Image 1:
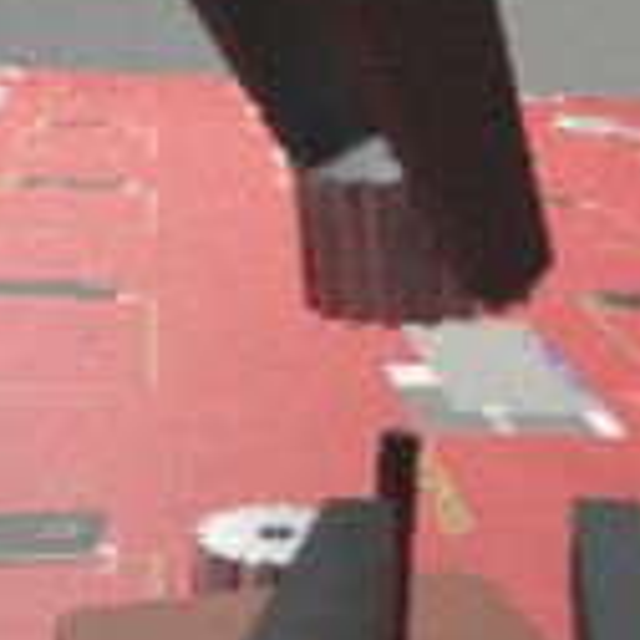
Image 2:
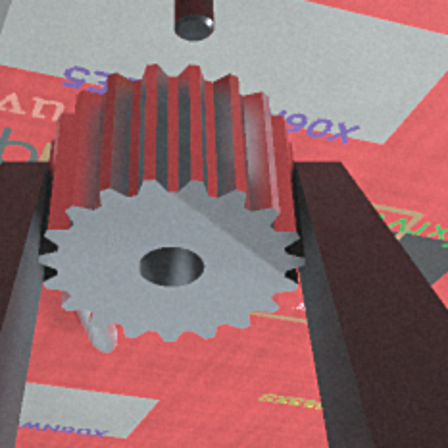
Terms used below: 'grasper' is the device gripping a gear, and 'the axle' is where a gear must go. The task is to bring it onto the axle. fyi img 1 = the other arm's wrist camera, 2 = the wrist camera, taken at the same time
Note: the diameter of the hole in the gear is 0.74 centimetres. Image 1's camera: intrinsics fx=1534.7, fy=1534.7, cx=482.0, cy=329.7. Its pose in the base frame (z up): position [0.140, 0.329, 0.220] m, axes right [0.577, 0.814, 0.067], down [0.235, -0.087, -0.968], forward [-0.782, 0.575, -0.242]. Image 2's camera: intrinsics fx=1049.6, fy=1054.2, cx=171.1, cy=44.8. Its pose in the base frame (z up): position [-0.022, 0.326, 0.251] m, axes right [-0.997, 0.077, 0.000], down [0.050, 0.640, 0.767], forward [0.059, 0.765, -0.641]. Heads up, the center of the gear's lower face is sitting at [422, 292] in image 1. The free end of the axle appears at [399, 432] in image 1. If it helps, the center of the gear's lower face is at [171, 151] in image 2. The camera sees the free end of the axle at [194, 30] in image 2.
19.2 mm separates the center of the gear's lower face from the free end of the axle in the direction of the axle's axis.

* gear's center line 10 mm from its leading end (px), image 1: [417, 213]
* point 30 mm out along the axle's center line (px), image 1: [413, 201]
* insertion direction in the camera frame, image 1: [-0.07, 0.97, 0.24]
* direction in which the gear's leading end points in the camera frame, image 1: [0.05, 0.95, 0.31]
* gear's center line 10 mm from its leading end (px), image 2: [171, 215]
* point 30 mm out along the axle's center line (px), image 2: [197, 226]
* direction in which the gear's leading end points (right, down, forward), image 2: [0.00, -0.67, 0.74]
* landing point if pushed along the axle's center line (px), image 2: [171, 33]
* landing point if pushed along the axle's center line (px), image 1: [414, 439]
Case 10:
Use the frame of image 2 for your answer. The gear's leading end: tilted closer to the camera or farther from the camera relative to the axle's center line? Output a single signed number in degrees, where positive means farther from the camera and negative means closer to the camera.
+8.1
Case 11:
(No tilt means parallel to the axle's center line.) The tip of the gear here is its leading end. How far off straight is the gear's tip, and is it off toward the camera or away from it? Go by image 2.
8.1°, away from the camera
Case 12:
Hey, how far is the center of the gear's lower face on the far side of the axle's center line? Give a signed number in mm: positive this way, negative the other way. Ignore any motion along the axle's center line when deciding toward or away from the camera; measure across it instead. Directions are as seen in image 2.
+0.4
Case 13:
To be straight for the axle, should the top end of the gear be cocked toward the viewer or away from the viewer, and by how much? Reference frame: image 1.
Away from the viewer, 4.0°
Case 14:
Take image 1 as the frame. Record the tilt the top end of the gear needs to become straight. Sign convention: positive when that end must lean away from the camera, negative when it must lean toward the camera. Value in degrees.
4.0°
